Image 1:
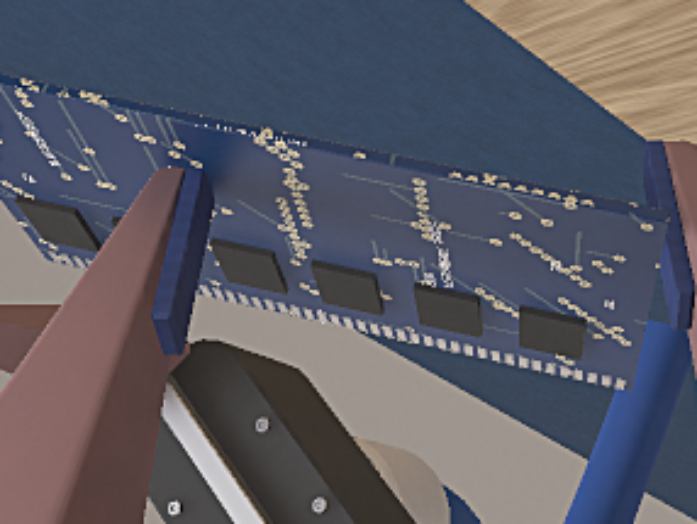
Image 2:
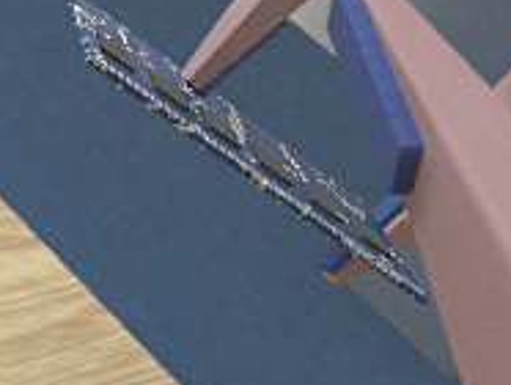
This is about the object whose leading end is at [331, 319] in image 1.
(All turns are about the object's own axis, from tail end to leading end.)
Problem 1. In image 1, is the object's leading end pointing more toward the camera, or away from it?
Away
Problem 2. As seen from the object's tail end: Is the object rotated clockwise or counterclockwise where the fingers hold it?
Clockwise
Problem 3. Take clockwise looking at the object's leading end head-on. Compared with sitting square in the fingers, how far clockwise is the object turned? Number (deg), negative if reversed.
-17
